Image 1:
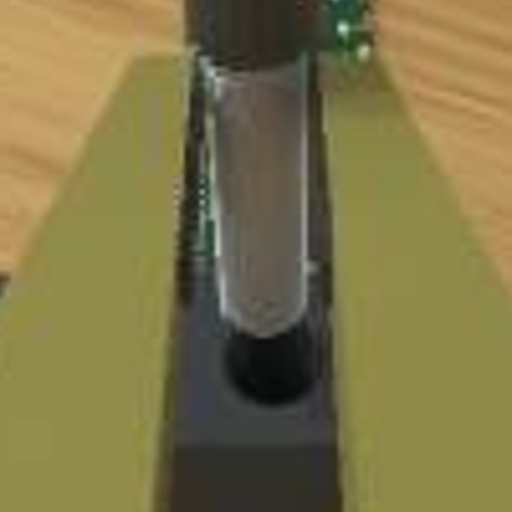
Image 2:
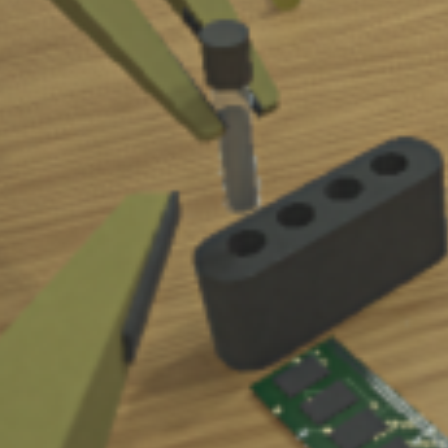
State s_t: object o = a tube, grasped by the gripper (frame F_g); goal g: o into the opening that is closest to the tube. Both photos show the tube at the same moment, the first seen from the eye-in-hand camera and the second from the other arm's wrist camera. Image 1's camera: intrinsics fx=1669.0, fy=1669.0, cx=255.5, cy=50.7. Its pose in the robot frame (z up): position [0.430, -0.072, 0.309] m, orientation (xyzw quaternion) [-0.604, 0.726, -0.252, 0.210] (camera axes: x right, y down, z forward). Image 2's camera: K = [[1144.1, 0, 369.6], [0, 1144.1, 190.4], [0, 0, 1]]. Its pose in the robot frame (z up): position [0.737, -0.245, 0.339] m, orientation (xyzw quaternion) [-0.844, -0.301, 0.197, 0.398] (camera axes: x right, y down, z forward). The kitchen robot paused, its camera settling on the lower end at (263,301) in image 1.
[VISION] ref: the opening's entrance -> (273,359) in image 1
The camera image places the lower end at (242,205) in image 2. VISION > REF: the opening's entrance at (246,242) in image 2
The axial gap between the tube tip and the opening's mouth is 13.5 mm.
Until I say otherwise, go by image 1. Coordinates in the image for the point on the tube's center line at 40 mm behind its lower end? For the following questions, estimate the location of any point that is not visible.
(254,59)

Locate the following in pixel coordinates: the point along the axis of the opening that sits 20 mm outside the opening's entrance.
(274,274)

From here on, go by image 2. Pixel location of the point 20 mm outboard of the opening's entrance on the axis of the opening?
(235,188)

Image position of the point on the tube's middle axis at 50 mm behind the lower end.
(227,60)

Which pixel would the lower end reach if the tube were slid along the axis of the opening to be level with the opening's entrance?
(250,241)

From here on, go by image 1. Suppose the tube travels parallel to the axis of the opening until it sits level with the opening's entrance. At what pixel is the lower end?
(263,357)

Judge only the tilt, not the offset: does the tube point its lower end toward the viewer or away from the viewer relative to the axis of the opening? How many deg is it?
Toward, 6 degrees

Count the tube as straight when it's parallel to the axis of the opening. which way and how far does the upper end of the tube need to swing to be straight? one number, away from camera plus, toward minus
-6°

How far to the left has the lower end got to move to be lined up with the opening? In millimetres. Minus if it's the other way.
-1

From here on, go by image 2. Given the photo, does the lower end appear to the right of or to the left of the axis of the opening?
Right

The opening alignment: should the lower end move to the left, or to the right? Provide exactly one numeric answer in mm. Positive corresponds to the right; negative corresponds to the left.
-1
